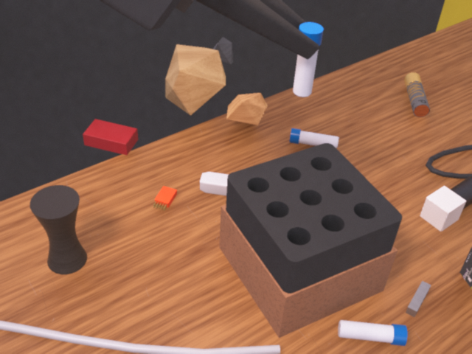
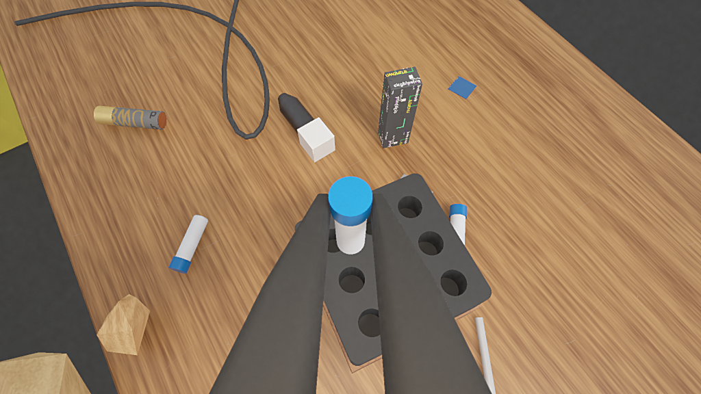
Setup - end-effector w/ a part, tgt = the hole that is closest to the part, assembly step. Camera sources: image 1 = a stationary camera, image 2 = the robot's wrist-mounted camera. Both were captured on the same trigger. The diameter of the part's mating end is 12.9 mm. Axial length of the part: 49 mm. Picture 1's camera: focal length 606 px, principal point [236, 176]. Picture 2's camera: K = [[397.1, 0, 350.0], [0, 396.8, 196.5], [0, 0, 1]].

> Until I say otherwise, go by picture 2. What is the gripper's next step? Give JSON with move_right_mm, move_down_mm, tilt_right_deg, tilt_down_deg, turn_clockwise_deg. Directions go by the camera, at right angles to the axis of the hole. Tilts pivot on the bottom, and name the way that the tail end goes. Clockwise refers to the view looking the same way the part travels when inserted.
{"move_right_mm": 0.7, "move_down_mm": 0.0, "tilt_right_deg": 0, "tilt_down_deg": 0, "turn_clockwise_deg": 0}
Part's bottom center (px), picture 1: [302, 92]
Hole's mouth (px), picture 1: [290, 174]
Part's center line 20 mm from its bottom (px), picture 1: [305, 67]
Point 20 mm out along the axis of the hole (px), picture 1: [293, 154]
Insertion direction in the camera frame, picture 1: [-0.05, 0.74, 0.67]
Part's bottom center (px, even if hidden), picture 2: [350, 241]
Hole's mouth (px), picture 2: [351, 279]
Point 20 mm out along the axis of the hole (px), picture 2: [351, 271]
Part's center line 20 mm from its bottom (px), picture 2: [350, 226]
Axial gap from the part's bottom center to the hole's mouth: 75.9 mm
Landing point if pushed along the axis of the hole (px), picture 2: [350, 279]
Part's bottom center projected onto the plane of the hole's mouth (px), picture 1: [290, 173]
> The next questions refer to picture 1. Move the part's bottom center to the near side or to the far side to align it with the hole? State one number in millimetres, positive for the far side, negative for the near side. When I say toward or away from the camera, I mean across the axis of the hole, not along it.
-0.7
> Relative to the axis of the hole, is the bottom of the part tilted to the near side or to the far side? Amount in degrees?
0°
